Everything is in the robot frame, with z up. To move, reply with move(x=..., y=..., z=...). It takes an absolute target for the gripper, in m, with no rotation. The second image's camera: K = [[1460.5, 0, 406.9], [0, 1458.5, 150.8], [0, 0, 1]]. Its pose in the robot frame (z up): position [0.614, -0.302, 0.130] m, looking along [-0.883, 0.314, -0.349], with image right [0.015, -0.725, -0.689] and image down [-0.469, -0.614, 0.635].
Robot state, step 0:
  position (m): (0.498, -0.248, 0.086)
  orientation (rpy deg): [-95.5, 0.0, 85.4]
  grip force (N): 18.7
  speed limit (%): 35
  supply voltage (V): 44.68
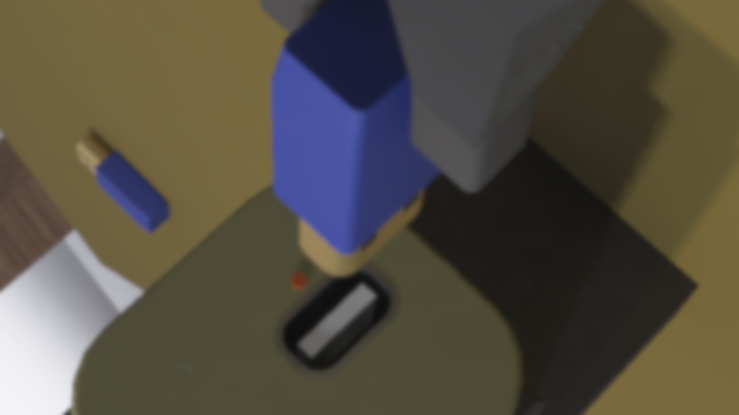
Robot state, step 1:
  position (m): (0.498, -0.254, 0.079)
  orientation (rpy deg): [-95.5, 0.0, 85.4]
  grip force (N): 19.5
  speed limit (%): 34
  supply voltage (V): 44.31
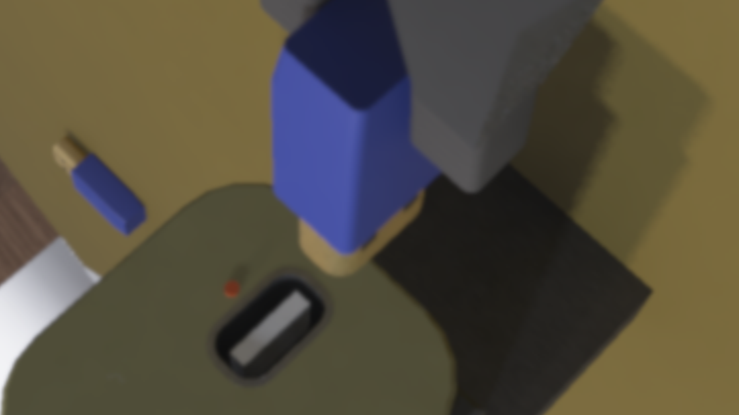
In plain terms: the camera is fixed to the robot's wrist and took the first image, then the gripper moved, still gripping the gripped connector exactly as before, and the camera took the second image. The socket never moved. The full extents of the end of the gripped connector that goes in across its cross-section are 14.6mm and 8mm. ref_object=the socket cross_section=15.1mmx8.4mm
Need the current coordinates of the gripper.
(0.498, -0.254, 0.079)
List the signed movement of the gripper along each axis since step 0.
(0.000, -0.006, -0.007)
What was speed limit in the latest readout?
34%
